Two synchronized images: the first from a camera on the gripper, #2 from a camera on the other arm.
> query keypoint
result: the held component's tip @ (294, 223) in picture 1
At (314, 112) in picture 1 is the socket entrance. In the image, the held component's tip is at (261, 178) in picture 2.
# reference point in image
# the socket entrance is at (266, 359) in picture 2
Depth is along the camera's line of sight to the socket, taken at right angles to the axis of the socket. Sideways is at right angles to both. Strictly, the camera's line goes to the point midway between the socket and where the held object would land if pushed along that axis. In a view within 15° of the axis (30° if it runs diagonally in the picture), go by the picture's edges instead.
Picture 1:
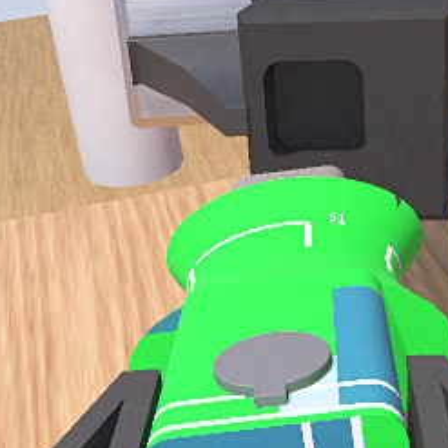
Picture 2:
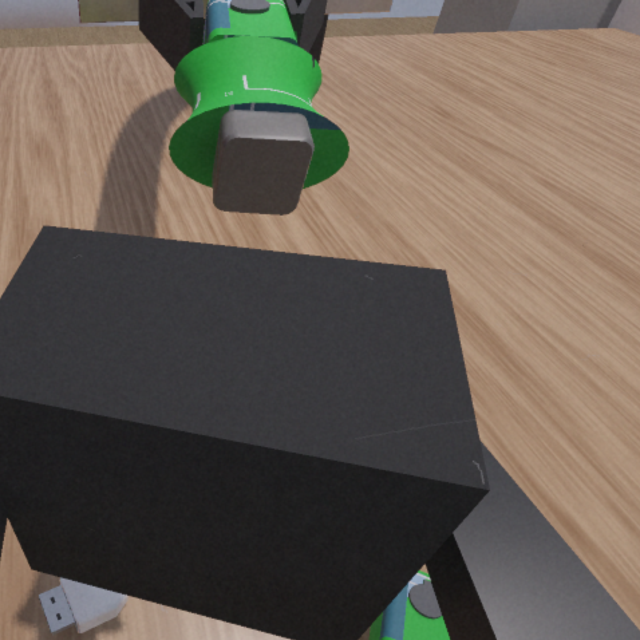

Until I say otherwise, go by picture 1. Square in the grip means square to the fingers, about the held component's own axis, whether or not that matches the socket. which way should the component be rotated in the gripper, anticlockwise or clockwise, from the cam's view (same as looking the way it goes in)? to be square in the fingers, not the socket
clockwise
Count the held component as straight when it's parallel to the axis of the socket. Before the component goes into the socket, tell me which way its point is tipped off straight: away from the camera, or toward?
Away
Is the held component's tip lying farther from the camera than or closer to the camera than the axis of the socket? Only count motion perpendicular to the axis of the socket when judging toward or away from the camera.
Farther
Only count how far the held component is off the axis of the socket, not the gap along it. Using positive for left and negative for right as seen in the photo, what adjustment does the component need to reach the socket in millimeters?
+6.4 mm
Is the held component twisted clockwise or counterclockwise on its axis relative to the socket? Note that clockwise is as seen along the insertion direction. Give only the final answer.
Counterclockwise
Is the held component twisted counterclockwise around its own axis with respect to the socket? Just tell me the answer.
Yes
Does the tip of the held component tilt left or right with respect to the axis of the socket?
Left
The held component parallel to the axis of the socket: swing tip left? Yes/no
No
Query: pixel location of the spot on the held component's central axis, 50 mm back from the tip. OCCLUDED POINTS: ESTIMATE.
(291, 377)
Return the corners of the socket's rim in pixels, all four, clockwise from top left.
(261, 61), (362, 59), (365, 161), (269, 161)
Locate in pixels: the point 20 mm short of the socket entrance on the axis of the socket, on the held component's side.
(297, 139)
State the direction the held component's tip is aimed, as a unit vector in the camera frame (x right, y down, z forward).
[-0.02, -0.47, 0.88]
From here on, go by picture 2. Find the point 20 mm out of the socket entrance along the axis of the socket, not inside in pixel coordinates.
(278, 261)
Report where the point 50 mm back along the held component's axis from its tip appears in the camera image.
(246, 74)
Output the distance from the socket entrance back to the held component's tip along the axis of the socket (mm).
50.9 mm
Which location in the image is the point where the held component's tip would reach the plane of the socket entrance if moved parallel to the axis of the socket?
(227, 376)
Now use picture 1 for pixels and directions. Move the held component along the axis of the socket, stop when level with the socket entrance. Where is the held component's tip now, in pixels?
(339, 135)
